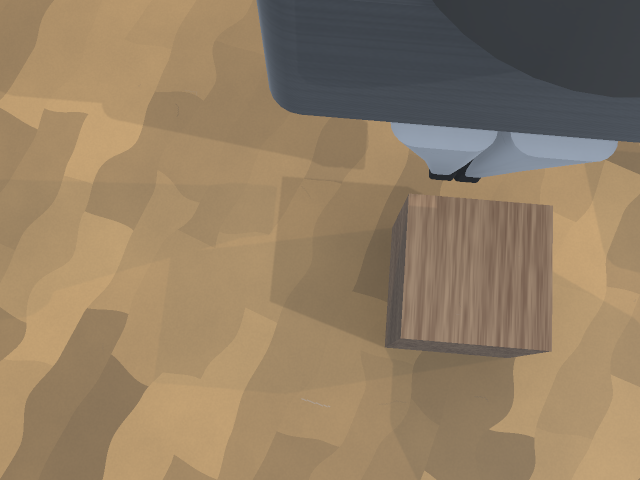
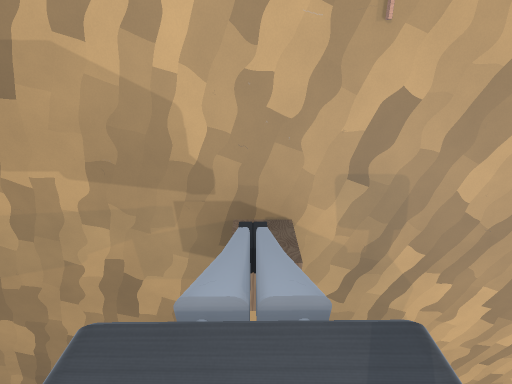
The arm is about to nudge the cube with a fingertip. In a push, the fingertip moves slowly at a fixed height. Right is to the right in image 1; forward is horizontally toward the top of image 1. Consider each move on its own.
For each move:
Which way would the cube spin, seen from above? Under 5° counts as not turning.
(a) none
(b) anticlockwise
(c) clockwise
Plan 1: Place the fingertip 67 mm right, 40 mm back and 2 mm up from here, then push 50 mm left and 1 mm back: a
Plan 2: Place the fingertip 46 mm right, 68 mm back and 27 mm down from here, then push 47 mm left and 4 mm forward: c
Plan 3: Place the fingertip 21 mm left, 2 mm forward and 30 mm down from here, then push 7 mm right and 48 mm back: b
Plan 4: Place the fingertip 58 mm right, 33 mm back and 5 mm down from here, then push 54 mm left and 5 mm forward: b
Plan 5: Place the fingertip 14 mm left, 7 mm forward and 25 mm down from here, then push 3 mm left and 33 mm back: b
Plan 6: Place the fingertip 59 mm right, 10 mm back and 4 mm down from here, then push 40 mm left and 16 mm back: b
